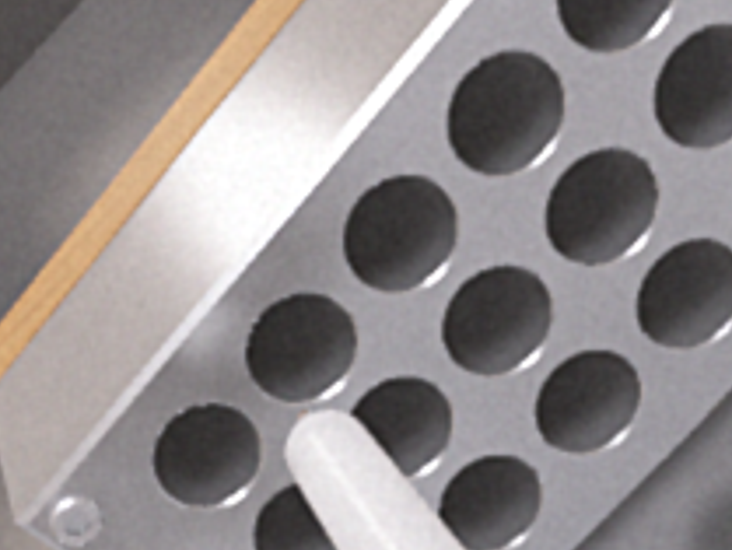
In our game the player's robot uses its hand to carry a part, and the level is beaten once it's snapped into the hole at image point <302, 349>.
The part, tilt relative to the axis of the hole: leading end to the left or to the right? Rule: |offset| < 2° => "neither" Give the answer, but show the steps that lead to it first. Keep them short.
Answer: Leading end at (302, 415)
30 mm back along its center line: (368, 509)
If it were straight, that would be at (396, 510)
The difference has a component of 26.9 px to the left
At about 9.67 px/mm, that's 26.9 / 9.67 = 2.8 mm
Its back end leans asin(2.8 / 30) = 5° that way, so its leading end points to the right
Answer: Right
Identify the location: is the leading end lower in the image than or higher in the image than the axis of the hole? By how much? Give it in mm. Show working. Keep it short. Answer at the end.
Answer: Leading end at (302, 415), hole at (302, 349)
Gap along the axis ≈ 6.6 mm
Pushed straight in, it lands at (286, 399)
Its miss has a component of 49.8 px toward the bottom of the picture
Scale that way ≈ 7.6 px/mm
Offset = 49.8 / 7.6 = 6.6 mm
Answer: Lower, 6.6 mm
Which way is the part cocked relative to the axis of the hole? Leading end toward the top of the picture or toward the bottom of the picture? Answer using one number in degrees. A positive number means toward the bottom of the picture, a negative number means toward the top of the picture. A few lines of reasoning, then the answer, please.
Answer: Leading end at (302, 415)
30 mm back along its center line: (368, 509)
If it were straight, that would be at (396, 510)
The difference has a component of 1.1 px toward the top of the picture
At about 9.25 px/mm, that's 1.1 / 9.25 = 0.1 mm
Its back end leans asin(0.1 / 30) = 0° that way
Answer: 0
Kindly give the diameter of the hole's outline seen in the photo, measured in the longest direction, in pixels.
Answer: 117 px
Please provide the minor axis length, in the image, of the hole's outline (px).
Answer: 104 px
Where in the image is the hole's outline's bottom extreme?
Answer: (297, 403)
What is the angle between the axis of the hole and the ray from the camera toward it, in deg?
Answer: 24°
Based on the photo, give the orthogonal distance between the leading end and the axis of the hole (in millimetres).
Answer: 6.7 mm
